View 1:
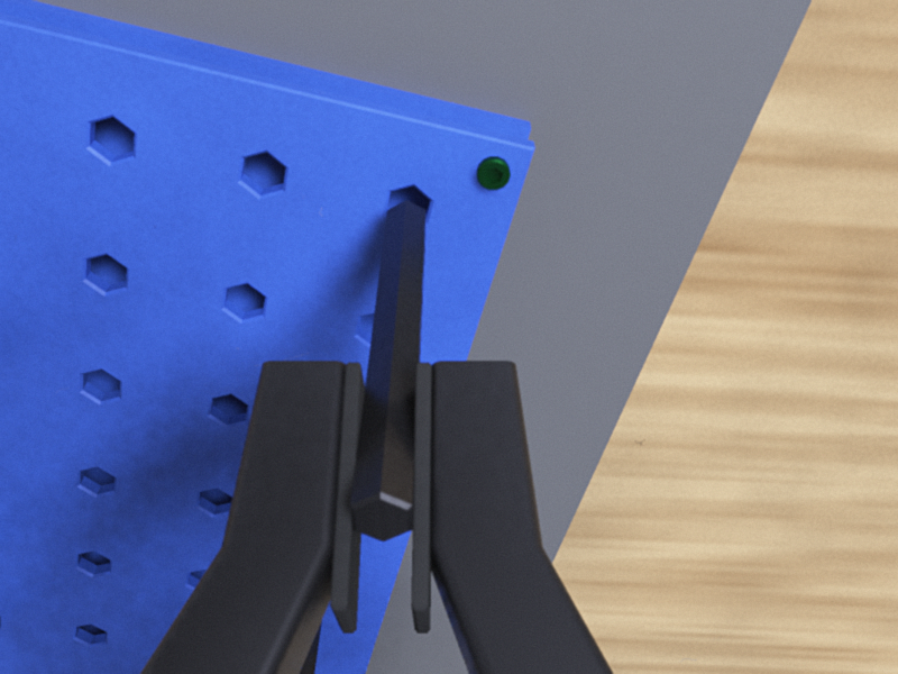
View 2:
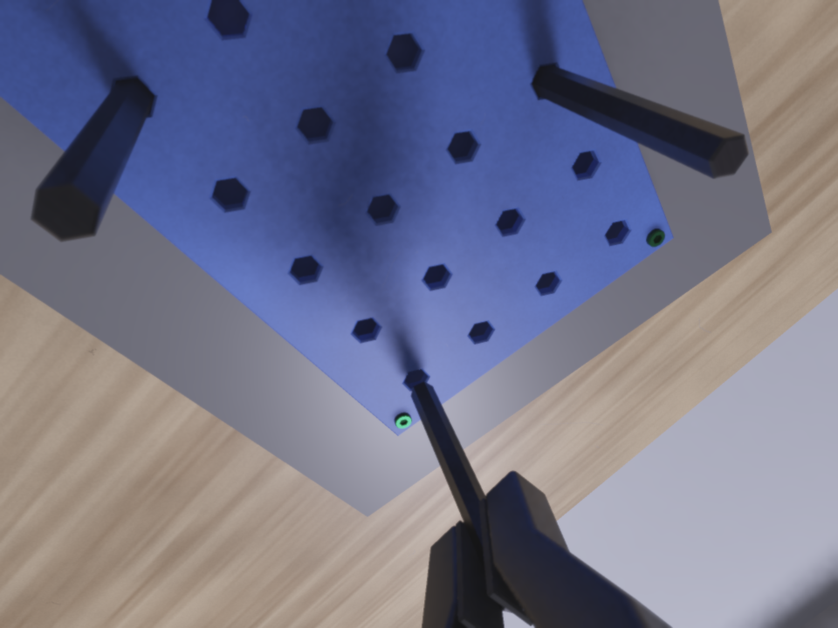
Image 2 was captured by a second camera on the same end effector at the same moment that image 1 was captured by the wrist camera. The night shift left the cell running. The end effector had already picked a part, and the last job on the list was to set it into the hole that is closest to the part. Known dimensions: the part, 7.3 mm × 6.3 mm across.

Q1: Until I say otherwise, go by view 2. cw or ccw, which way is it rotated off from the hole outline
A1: ccw

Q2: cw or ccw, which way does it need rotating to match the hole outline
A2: cw
